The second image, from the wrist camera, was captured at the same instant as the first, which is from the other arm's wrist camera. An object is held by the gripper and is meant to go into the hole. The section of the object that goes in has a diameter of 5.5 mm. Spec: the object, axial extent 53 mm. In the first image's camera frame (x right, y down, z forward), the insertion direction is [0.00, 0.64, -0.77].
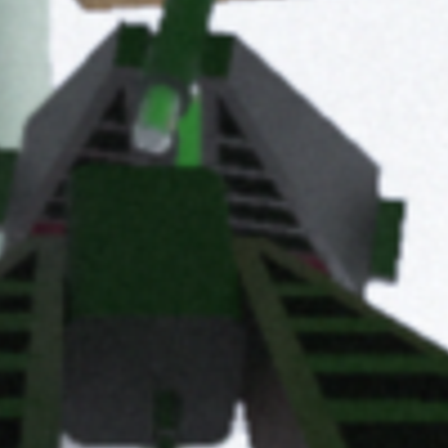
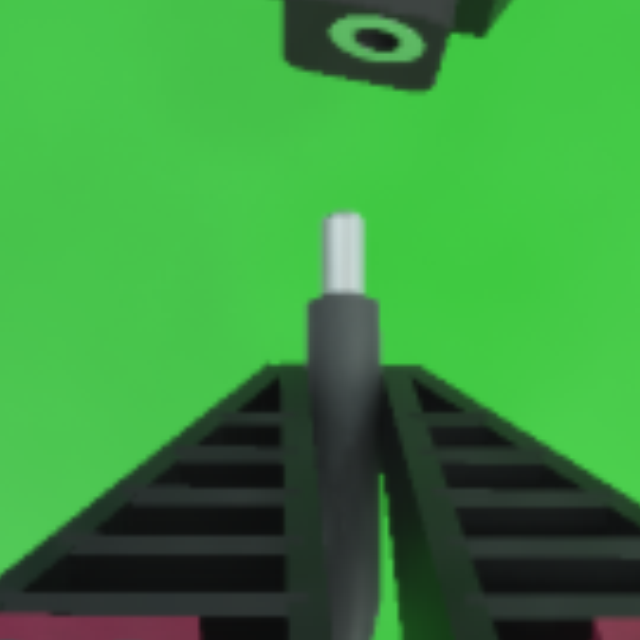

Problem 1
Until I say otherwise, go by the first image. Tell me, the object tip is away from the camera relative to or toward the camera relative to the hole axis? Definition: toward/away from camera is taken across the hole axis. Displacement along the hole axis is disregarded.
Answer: toward

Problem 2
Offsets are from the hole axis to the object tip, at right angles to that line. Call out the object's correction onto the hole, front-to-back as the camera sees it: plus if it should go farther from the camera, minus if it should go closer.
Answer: +2.0 mm

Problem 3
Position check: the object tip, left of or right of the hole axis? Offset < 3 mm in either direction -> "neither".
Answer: neither

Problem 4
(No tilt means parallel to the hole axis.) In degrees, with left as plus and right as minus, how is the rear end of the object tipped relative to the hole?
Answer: -11.4°

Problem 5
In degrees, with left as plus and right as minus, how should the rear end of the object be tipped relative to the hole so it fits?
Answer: +11.4°
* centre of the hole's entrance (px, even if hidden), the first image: (154, 246)
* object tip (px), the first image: (151, 139)
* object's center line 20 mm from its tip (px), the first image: (171, 68)
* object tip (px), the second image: (343, 216)
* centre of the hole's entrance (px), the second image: (376, 39)
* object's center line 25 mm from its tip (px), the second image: (343, 418)
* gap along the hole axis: 22.4 mm
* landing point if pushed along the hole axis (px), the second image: (378, 47)
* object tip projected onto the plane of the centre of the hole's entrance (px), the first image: (158, 234)
